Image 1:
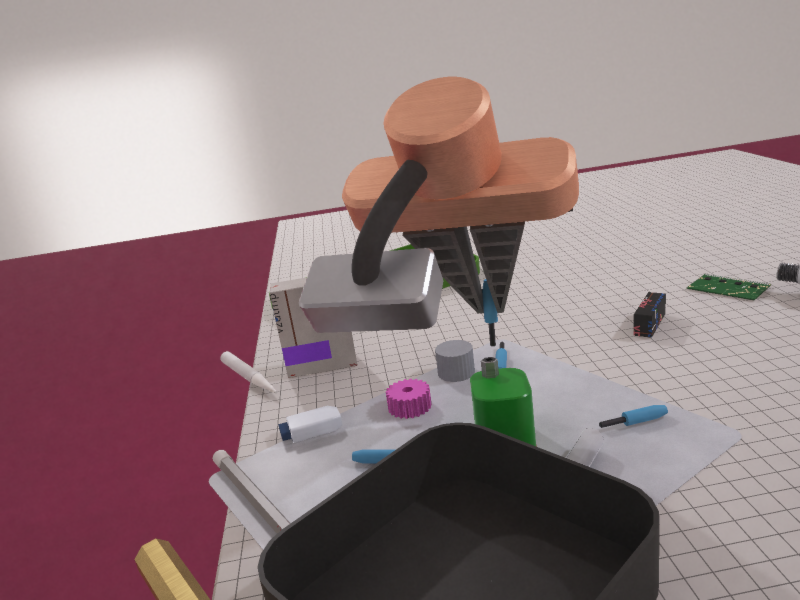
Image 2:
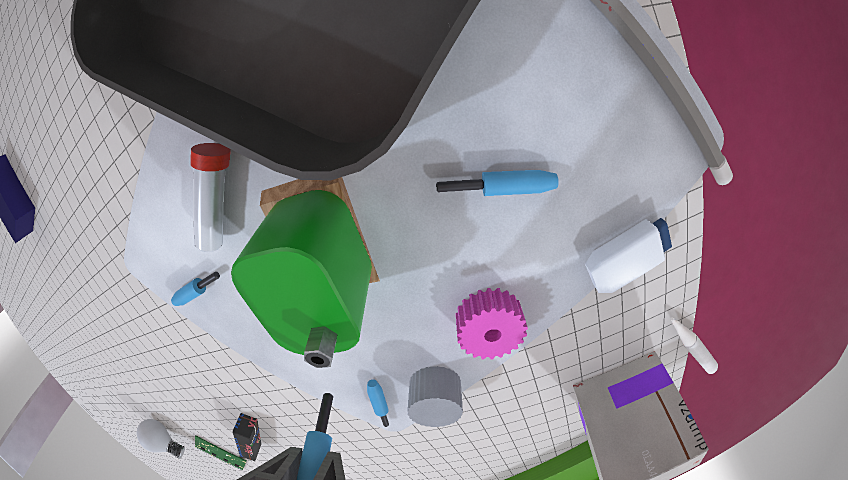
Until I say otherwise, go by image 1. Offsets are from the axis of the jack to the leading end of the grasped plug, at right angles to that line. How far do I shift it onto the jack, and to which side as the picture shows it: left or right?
3.5 mm to the left
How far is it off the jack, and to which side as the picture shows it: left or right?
3.5 mm to the right
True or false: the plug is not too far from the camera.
False
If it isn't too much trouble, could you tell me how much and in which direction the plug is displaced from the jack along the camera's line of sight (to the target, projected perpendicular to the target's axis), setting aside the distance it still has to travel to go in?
19.5 mm away from the camera
